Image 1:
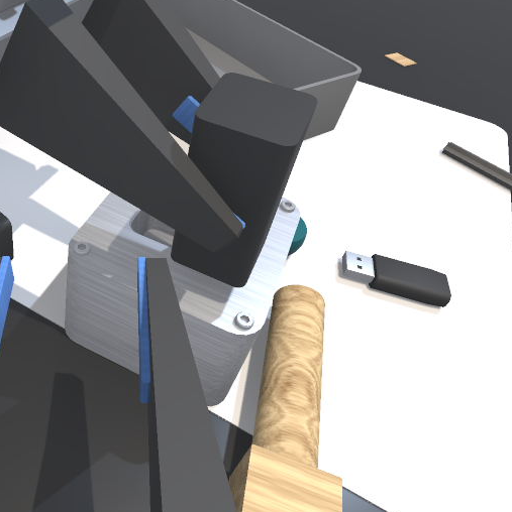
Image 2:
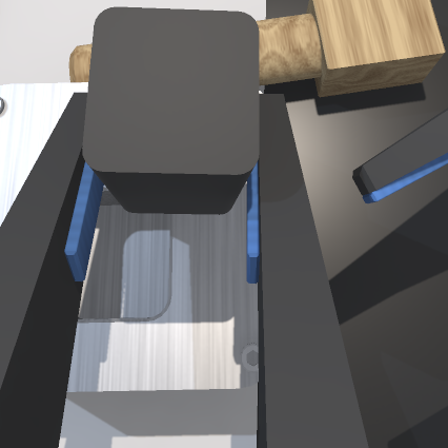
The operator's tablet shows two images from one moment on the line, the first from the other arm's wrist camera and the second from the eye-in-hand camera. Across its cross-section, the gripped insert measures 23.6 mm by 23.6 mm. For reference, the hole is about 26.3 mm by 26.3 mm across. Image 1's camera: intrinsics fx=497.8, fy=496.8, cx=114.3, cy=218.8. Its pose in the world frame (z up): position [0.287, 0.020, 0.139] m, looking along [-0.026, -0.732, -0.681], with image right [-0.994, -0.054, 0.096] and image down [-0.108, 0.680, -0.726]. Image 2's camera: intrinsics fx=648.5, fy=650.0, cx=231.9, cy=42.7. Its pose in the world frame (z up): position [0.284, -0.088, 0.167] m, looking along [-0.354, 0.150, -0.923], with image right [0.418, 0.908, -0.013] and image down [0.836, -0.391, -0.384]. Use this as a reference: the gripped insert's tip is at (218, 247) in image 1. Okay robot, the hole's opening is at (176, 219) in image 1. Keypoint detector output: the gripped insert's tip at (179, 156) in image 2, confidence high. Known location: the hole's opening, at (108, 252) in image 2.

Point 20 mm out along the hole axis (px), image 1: (187, 174)
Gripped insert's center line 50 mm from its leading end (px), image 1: (257, 108)
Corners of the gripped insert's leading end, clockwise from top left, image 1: (197, 210), (267, 237), (243, 291), (167, 258)
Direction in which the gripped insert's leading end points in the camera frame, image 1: [-0.03, 0.69, 0.72]
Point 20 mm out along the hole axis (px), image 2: (87, 242)
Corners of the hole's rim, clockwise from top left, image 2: (52, 191), (170, 189), (167, 317), (41, 319)
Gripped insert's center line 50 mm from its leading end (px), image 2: (174, 88)
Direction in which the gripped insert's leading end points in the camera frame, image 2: [-0.06, 0.35, 0.93]
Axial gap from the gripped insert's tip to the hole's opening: 10.1 mm
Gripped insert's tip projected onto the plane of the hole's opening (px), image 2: (183, 166)
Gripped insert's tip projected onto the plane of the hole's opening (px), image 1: (210, 269)

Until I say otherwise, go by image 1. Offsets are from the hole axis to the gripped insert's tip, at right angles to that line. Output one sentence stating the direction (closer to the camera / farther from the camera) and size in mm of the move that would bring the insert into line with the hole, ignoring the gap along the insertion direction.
Move it 18.5 mm farther from the camera.

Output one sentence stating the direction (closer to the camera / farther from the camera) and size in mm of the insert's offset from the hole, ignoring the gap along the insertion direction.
The insert is 18.5 mm closer to the camera.

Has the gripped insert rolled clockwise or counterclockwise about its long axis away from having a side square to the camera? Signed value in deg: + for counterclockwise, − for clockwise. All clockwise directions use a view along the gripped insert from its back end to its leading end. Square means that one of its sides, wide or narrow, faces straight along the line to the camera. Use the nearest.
-9

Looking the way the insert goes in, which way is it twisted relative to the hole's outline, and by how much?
Clockwise, 2°

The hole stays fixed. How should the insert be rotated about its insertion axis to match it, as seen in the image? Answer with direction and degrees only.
counterclockwise 2 degrees

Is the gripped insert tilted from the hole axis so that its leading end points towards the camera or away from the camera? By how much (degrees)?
Away, 4 deg

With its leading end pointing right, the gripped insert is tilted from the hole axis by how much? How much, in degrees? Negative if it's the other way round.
+3

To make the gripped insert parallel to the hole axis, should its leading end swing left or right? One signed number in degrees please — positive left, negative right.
+3

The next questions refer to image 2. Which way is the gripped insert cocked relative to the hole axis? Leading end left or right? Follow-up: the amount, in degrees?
Left, 4 deg

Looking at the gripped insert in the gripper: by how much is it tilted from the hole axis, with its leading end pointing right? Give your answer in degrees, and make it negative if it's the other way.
-4
